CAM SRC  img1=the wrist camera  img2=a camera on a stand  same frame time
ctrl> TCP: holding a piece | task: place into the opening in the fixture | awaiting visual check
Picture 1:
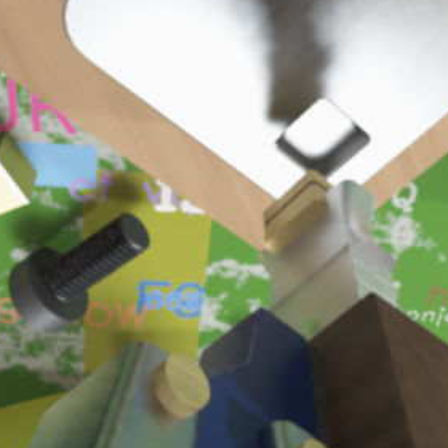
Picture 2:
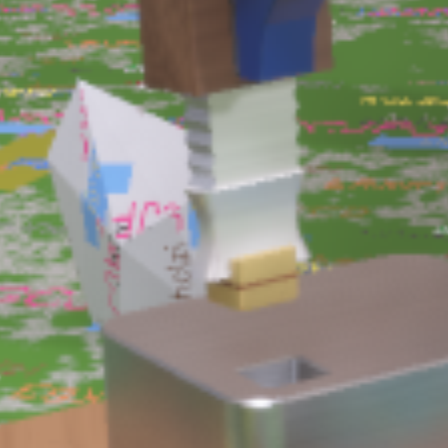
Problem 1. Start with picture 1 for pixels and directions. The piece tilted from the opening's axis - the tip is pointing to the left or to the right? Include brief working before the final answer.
Tip at (311, 208)
30 mm back along its center line: (335, 343)
If it were straight, that would be at (343, 348)
The difference has a component of 6.7 px to the left
At about 7.64 px/mm, that's 6.7 / 7.64 = 0.9 mm
Its rear end leans asin(0.9 / 30) = 2° that way, so its tip points to the right
So: right
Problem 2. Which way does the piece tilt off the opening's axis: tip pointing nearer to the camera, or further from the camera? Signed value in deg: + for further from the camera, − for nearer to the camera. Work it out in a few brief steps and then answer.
If it were straight, the piece would be seen about 39° from end-on
It's seen about 36° from end-on
Its rear end leans 39 - 36 = 3° nearer to the camera, so its tip points further from the camera
So: 3
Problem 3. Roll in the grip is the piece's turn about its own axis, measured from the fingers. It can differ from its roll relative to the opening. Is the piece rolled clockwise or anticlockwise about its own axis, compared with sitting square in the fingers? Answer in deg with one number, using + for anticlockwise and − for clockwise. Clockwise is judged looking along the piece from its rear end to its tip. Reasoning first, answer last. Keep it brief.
Across its tip, its midline runs from (288, 229) to (336, 186)
Square in the fingers, that would run from (286, 228) to (337, 188)
So it's rolled about 3° anticlockwise
So: 3
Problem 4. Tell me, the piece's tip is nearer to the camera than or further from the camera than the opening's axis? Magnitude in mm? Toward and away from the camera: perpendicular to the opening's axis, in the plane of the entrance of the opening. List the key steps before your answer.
Picture 1: tip at (311, 208), opening at (322, 142)
Picture 2: tip at (252, 299), opening at (282, 371)
Let g be the gap along the axis, d the offset away from picture 1's camera, and s the offset to the right in picture 1
s ≈ -4.7 mm
In picture 1 it looks 10.3 mm out along the axis: 0.55 g + 0.83 d + 0.03 s = 10.3
In picture 2 it looks 12.5 mm out along the axis: 0.95 g - 0.32 d - 0.01 s = 12.5
Solving: g = 14.2 mm, d = 3.2 mm
So: further, 3.2 mm
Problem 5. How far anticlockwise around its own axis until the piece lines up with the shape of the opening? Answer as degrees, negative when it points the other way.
-2
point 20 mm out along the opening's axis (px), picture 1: (341, 209)
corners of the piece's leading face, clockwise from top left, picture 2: (207, 300), (263, 287), (298, 298), (241, 312)
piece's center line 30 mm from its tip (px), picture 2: (241, 123)
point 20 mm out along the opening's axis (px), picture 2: (279, 260)
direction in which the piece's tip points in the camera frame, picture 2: [0.11, 0.90, 0.43]
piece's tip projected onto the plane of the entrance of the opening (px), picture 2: (255, 377)
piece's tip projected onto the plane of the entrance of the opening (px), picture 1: (300, 161)
